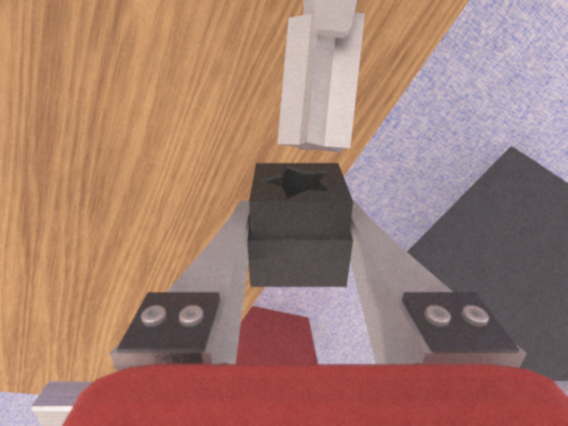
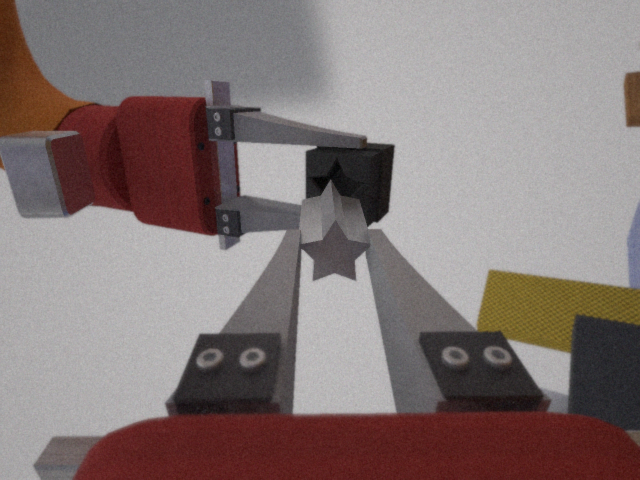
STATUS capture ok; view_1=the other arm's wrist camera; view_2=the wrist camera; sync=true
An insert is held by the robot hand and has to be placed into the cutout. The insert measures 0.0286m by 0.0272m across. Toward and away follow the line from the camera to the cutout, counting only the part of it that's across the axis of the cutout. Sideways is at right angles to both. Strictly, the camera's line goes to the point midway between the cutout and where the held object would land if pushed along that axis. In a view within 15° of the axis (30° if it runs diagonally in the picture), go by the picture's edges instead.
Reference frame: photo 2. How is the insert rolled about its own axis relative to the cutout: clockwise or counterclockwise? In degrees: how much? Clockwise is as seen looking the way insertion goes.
0°
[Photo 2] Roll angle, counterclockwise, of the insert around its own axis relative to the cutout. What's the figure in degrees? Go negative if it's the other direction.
0
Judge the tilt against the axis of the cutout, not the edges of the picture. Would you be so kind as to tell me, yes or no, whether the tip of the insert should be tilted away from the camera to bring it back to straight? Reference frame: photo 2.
No
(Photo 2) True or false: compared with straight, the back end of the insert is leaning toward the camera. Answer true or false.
true
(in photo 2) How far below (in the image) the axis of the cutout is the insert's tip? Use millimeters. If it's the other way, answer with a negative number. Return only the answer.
6.5
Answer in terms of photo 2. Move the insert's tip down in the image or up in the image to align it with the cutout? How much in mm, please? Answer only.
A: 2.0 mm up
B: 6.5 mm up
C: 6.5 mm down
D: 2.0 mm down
B
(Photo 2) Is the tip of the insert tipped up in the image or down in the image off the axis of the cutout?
Up
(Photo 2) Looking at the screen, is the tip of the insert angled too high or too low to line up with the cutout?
Too high
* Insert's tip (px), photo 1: (314, 147)
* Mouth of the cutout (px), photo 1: (298, 180)
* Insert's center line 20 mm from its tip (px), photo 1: (320, 96)
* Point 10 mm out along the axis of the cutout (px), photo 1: (299, 157)
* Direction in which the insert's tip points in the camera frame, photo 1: [-0.09, 0.99, 0.09]
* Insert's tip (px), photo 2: (330, 208)
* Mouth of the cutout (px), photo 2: (335, 189)
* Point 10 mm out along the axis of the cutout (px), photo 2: (328, 194)
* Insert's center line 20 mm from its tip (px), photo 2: (332, 224)
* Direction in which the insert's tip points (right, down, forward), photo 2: [-0.01, -0.45, 0.89]
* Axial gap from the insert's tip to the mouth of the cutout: 13.0 mm
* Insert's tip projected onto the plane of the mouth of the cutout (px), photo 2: (340, 201)
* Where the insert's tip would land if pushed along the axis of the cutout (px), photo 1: (313, 177)
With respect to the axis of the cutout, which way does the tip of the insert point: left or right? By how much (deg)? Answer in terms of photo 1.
3° left
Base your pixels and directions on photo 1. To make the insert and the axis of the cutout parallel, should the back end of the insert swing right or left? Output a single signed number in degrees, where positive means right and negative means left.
-3
